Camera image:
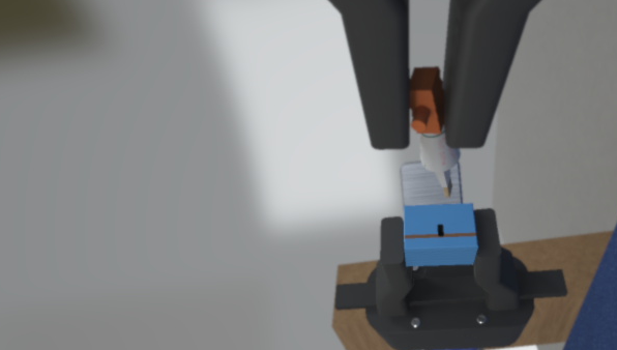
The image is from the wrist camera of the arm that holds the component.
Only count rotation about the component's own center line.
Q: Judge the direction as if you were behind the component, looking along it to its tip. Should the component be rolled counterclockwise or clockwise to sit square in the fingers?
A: Counterclockwise
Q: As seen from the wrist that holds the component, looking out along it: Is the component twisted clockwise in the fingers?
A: Yes
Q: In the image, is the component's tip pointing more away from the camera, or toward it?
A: Away
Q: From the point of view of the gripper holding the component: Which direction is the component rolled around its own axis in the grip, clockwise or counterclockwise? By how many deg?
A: Clockwise, 15.3°
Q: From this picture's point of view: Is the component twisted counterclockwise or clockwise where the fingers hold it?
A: Clockwise
